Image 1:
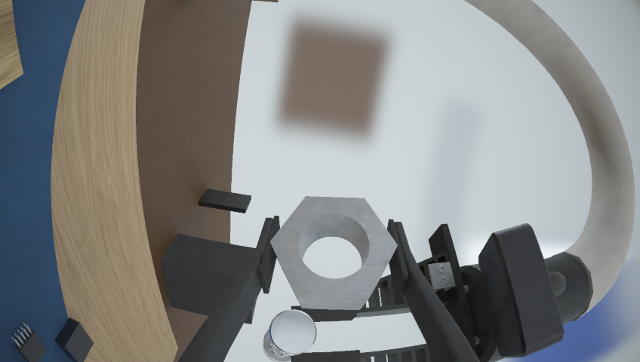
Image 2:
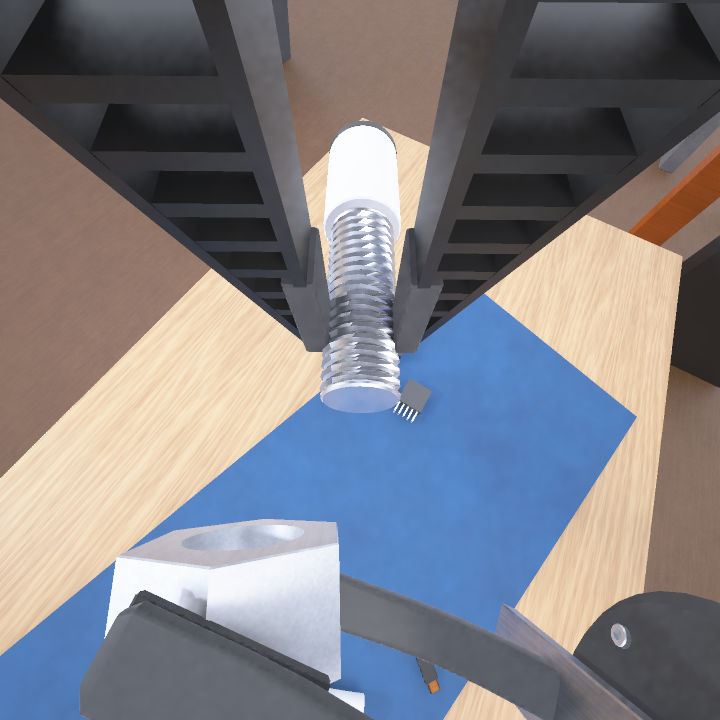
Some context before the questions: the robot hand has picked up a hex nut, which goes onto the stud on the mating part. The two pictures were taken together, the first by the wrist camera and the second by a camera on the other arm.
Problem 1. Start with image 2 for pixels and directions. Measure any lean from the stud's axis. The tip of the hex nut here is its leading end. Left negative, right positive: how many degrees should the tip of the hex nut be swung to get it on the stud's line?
4°

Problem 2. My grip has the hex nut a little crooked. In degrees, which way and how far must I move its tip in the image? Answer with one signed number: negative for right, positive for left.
-4°

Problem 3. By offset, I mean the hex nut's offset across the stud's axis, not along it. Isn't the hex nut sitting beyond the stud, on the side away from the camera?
No

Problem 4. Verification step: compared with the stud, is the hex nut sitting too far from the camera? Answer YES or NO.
NO

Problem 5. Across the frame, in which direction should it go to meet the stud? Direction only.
right

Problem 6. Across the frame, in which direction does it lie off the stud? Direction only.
left

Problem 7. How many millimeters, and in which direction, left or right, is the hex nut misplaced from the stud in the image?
25.1 mm, left

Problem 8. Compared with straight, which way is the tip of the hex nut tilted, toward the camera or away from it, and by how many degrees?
Toward the camera, 11°
